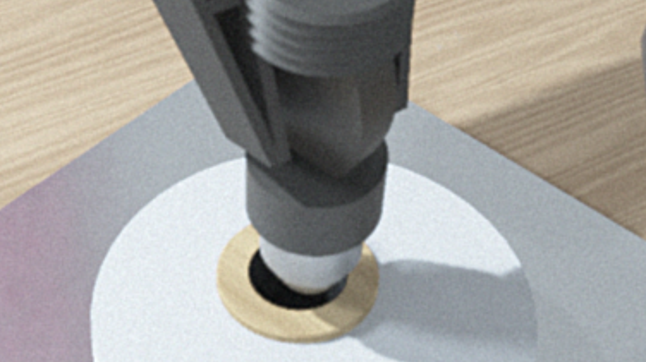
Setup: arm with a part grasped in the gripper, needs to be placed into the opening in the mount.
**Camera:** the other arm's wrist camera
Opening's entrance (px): (297, 271)
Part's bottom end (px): (309, 270)
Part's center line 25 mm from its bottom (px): (315, 186)
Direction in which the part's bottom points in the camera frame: [-0.04, 0.67, 0.75]
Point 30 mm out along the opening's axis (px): (304, 163)
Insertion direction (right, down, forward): [-0.05, 0.71, 0.70]
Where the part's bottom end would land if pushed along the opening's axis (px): (308, 282)
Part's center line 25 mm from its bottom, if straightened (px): (316, 180)
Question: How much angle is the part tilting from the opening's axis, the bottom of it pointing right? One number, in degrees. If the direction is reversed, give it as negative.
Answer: 0
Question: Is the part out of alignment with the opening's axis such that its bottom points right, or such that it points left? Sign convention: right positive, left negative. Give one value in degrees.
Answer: 0
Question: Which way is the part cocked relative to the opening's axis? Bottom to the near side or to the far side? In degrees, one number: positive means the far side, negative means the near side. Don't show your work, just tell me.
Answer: 4
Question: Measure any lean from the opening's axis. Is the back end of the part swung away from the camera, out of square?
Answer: No
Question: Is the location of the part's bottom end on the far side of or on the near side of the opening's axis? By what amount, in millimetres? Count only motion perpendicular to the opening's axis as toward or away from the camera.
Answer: Near side, 3 mm
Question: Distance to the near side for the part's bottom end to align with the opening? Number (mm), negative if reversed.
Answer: -3
